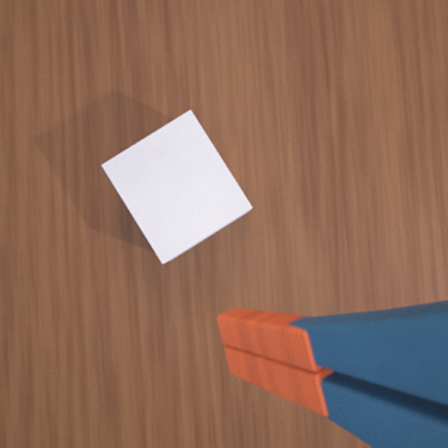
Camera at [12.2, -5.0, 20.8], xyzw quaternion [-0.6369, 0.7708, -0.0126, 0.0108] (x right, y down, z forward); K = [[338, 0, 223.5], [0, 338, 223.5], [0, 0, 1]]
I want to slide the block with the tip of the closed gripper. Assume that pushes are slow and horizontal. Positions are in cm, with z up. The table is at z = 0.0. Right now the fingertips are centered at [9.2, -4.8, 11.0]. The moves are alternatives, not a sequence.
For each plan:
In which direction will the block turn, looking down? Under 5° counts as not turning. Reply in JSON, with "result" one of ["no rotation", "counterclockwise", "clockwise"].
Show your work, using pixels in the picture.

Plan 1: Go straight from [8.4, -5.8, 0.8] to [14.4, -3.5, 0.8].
Center of mass: [181, 190]
Path: [248, 297] to [191, 205]
The line of the push goes through the center of mass.
That leaves almost no lever to turn it.
Answer: {"result": "no rotation"}

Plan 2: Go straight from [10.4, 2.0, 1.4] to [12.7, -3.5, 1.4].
Center of mass: [181, 190]
Path: [109, 289] to [196, 231]
Looking along the push, its line passes 2.4 cm right of the center of mass.
Pushing on the right turns it counterclockwise.
Answer: {"result": "counterclockwise"}
